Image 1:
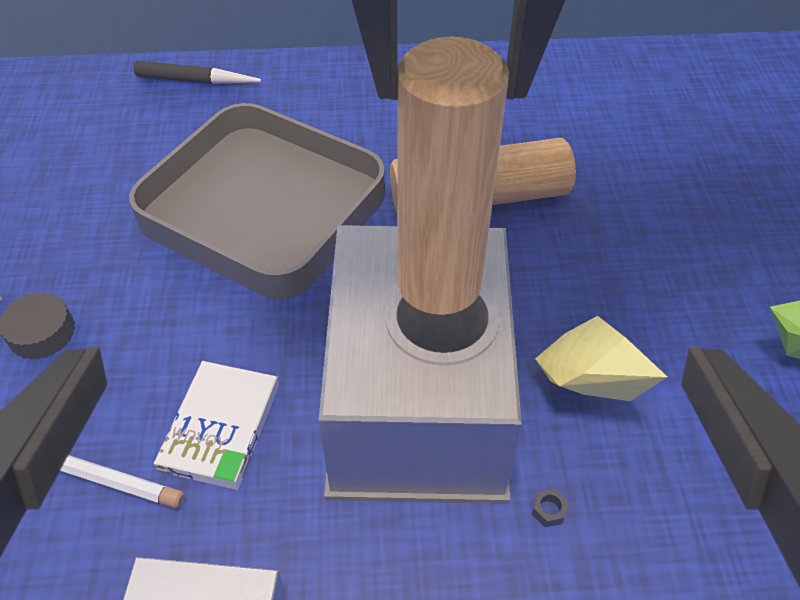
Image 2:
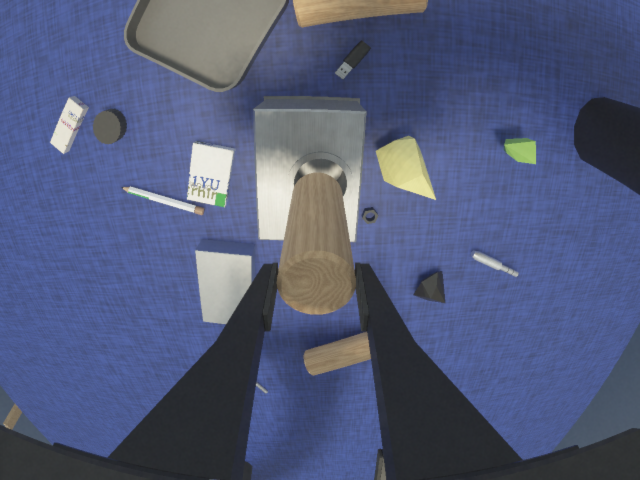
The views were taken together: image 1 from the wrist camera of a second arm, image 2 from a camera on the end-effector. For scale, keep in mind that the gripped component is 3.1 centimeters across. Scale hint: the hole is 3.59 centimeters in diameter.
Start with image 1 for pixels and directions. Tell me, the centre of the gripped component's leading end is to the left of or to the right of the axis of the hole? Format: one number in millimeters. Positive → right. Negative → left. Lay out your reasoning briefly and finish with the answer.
Tip at [439, 284], hole at [442, 314]
Gap along the axis ≈ 18.9 mm
Pushed straight in, it lands at [437, 315]
Its miss has a component of 4.9 px left
Scale that way ≈ 2.58 px/mm
Offset = 4.9 / 2.58 = 1.9 mm
Answer: -1.9

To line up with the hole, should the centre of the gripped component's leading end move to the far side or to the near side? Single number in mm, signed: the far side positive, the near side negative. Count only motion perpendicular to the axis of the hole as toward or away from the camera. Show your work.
Image 1: tip at [439, 284], hole at [442, 314]
Image 2: tip at [317, 195], hole at [320, 184]
Let g be the gap along the axis, d the offset away from image 1's camera, and s the offset to the right in image 1
s ≈ -1.9 mm
In image 1 it looks 11.1 mm out along the axis: 0.6 g + 0.8 d = 11.1
In image 2 it looks 6.7 mm out along the axis: 0.34 g - 0.94 d + 0.09 s = 6.7
Solving: g = 19.1 mm, d = -0.4 mm
Answer: 0.4

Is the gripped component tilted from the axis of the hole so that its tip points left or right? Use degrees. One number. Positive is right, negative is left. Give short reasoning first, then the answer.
Tip at [439, 284]
50 mm back along its center line: [445, 185]
If it were straight, that would be at [445, 186]
The difference has a component of 0.4 px right
At about 3.11 px/mm, that's 0.4 / 3.11 = 0.1 mm
Its rear end leans asin(0.1 / 50) = 0° that way
Answer: 0

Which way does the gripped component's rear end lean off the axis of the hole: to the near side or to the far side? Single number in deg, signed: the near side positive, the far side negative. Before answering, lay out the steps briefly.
If it were straight, the gripped component would be seen about 39° from end-on
It's seen about 39° from end-on
Its rear end leans 39 - 39 = 0°
Answer: 0

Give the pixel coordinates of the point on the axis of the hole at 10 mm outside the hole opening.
[443, 298]

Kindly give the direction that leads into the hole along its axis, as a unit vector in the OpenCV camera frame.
[0.00, 0.62, 0.78]

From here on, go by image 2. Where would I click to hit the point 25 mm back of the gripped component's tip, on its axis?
[317, 211]

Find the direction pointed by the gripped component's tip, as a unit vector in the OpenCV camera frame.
[0.00, -0.48, 0.88]

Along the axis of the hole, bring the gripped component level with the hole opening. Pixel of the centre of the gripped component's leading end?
[317, 184]

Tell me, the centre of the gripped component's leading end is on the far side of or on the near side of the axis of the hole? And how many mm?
0.2 mm to the far side

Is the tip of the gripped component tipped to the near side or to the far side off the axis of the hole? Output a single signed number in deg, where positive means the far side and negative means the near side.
0
